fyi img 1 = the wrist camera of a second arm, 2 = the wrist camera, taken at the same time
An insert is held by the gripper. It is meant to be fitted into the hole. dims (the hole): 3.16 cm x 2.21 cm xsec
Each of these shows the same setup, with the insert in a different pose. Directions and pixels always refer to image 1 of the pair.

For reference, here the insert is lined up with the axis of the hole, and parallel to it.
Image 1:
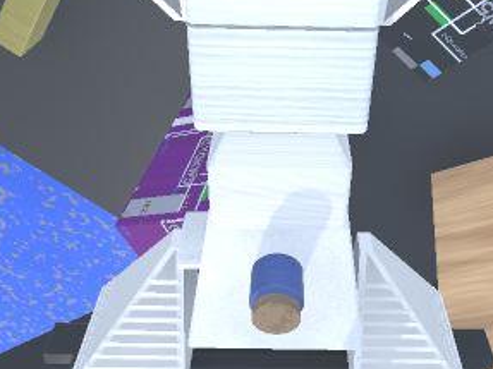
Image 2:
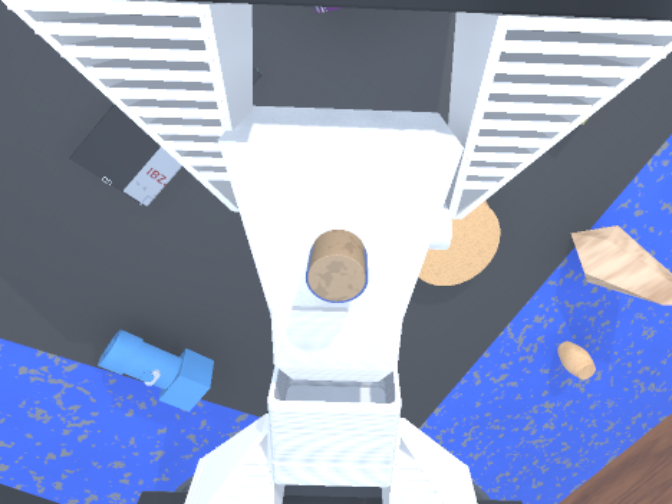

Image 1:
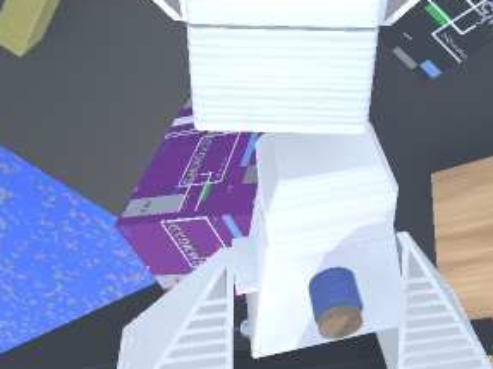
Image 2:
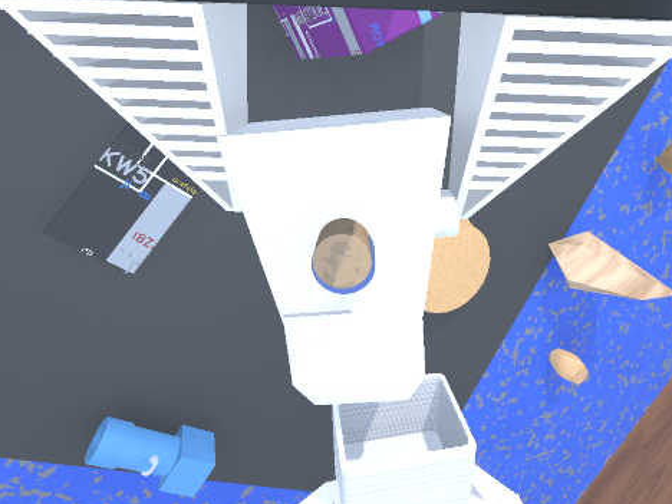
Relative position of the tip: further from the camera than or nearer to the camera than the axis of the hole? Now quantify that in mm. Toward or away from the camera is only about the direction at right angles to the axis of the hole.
1.0 mm further
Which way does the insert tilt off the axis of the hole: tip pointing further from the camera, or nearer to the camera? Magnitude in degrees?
7° nearer
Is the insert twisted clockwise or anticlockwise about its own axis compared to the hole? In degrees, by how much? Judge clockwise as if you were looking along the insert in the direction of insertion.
10° clockwise
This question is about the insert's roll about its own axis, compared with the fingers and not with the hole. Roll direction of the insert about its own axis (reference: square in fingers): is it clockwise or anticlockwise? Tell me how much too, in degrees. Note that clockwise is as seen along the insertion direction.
2° clockwise
